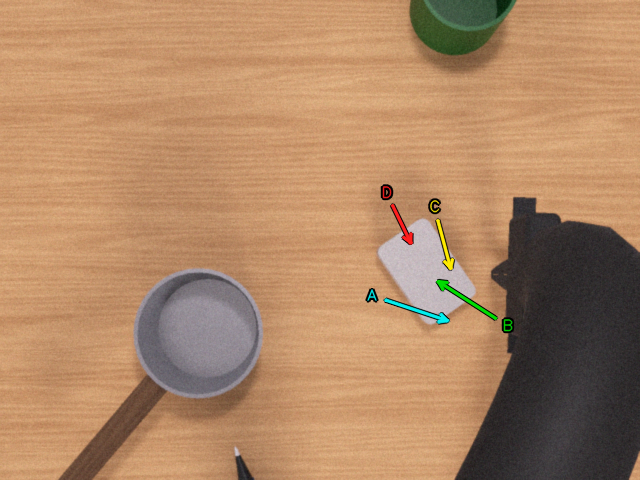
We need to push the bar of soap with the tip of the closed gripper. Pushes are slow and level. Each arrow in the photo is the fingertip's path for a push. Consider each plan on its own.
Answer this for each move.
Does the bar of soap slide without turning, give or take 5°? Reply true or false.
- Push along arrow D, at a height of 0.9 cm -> true
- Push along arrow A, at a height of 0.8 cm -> false
